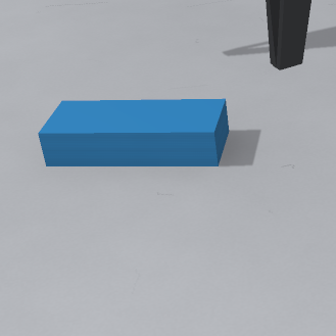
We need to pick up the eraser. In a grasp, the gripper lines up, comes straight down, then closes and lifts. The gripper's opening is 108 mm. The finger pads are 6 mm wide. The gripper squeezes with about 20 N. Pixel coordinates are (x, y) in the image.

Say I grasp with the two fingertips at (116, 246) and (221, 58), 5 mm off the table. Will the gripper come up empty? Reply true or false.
false
